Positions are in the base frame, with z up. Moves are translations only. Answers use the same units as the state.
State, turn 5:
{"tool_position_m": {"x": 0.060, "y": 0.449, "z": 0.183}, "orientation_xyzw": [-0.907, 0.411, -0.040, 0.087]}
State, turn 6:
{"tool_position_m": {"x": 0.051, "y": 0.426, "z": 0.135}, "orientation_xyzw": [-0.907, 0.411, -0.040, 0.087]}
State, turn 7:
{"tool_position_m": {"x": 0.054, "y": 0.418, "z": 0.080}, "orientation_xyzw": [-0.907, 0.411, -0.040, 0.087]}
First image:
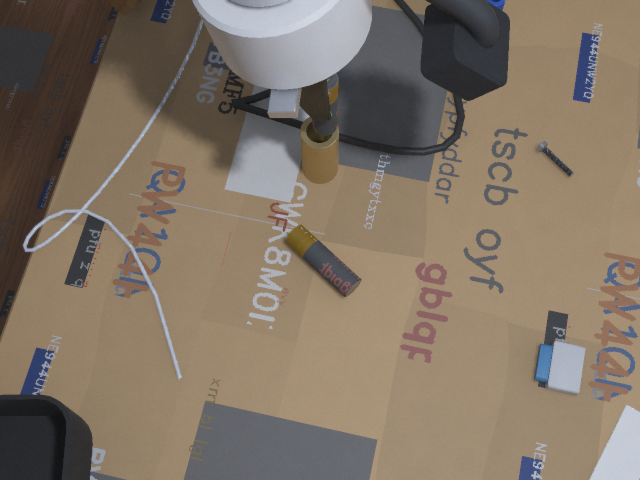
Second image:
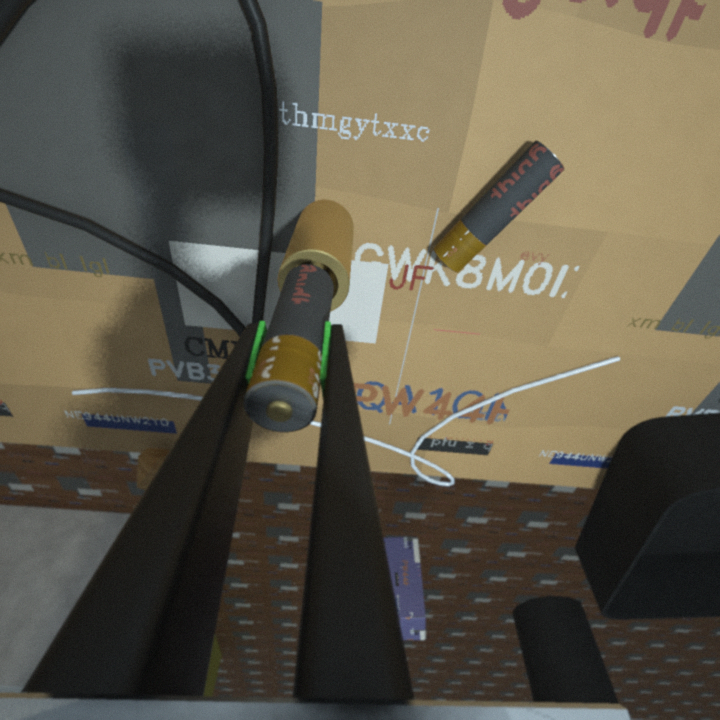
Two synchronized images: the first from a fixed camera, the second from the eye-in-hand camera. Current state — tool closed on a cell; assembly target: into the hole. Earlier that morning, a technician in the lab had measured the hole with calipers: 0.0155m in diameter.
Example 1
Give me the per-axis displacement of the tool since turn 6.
{"x": 0.003, "y": -0.008, "z": -0.055}
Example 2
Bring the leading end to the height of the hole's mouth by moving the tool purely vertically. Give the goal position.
{"x": 0.054, "y": 0.418, "z": 0.073}
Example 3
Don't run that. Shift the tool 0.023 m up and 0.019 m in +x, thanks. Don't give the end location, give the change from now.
{"x": 0.019, "y": 0.000, "z": 0.023}
